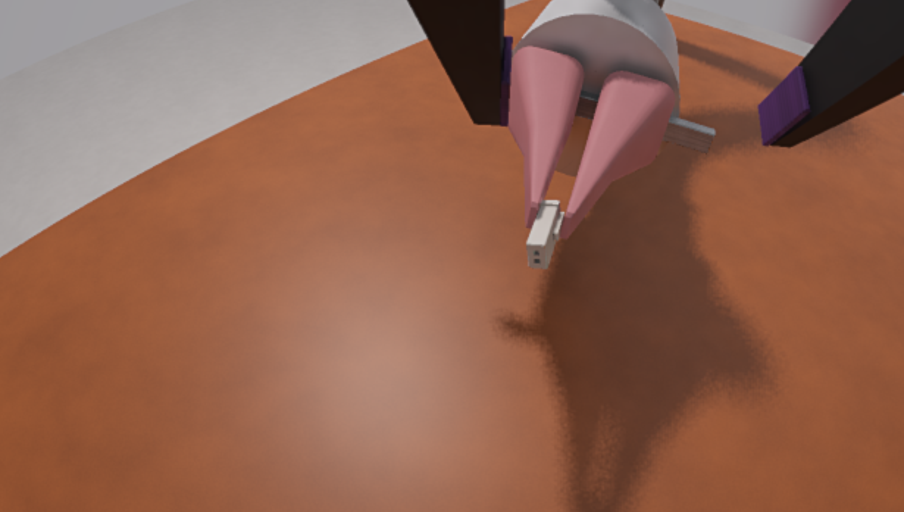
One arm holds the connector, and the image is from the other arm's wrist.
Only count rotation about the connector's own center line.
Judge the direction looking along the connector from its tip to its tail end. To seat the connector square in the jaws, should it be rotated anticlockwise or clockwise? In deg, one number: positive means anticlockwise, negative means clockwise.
-17

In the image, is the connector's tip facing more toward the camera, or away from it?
Toward

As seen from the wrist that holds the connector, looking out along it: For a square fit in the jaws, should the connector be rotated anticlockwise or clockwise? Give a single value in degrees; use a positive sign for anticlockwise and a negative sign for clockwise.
+17

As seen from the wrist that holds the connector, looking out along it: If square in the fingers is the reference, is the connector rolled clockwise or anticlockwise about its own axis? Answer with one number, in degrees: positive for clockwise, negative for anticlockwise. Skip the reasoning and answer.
+17
